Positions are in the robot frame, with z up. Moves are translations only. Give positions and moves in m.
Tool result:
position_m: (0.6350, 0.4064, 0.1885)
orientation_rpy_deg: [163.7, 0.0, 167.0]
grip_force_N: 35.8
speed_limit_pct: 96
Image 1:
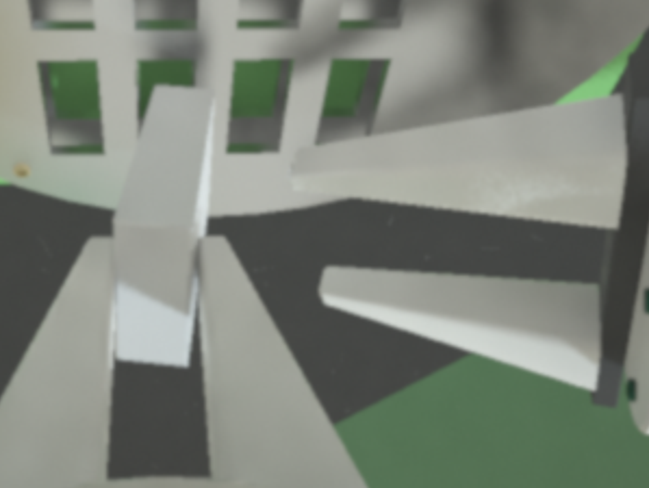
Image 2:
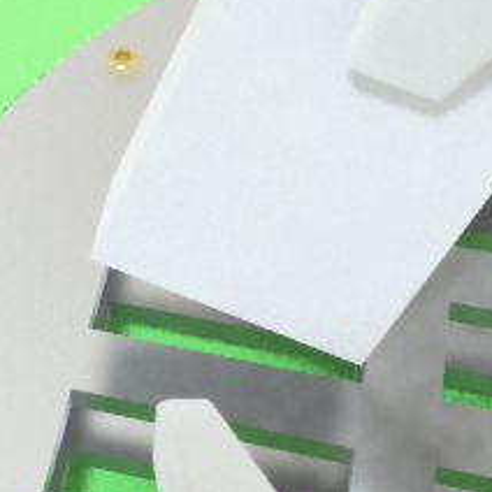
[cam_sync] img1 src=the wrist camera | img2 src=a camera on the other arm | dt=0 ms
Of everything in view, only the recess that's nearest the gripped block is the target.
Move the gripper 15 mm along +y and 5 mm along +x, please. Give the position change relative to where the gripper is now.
(0.0050, 0.0150, 0.0000)
